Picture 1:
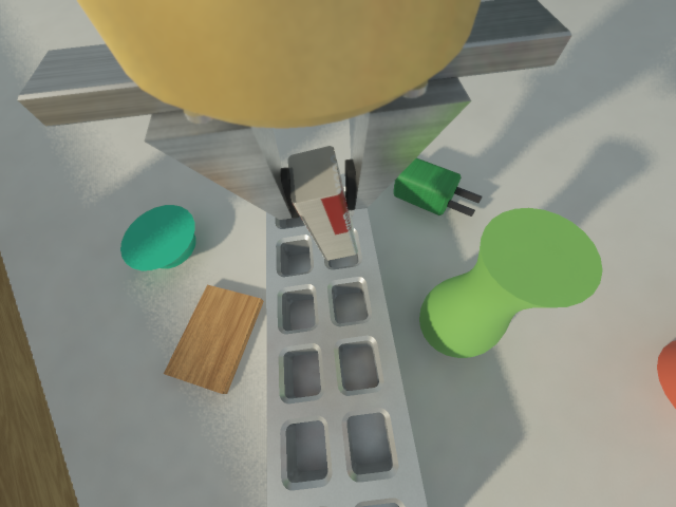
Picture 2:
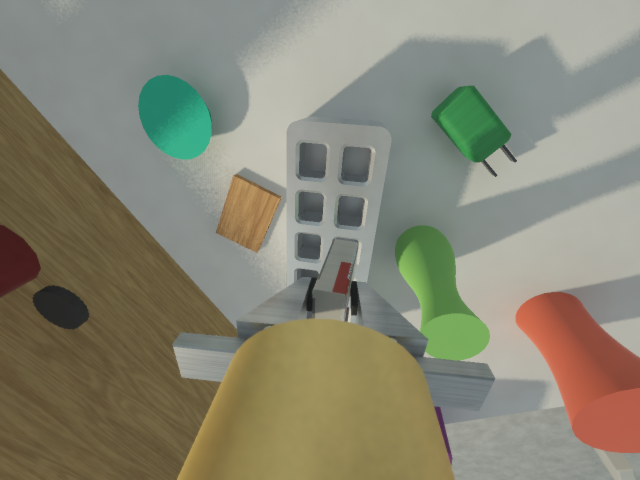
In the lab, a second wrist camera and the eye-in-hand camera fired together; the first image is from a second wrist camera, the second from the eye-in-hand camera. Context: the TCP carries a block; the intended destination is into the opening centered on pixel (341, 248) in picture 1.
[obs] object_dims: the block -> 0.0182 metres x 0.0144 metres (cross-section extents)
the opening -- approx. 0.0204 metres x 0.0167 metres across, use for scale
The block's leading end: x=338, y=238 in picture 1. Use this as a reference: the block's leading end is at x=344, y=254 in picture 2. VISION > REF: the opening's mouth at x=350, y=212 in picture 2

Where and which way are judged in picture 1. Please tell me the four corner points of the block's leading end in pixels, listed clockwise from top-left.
x=319, y=223, x=351, y=217, x=358, y=254, x=324, y=261
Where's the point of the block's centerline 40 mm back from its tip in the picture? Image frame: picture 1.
x=315, y=180
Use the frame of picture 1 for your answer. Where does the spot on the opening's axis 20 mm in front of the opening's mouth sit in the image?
x=338, y=229
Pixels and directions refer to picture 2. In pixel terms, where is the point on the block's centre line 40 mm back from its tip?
x=329, y=303
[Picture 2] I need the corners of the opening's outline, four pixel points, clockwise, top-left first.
x=338, y=196, x=365, y=199, x=361, y=228, x=336, y=225
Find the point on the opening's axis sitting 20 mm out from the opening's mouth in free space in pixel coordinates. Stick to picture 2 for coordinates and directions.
x=348, y=225
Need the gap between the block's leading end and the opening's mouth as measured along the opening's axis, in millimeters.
32 mm
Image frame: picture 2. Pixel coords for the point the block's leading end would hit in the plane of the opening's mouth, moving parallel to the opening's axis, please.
x=347, y=229
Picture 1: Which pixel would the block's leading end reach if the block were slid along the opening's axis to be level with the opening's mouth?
x=344, y=268
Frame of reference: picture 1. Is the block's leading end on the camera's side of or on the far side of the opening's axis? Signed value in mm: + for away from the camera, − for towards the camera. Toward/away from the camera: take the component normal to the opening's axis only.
-12
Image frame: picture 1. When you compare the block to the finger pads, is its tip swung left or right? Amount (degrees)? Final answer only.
Right, 8 degrees
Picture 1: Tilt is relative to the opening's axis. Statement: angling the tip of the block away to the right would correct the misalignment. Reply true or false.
false
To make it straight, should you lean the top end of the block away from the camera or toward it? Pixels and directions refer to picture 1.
away
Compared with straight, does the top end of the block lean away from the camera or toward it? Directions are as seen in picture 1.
toward
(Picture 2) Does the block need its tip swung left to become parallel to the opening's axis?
Yes
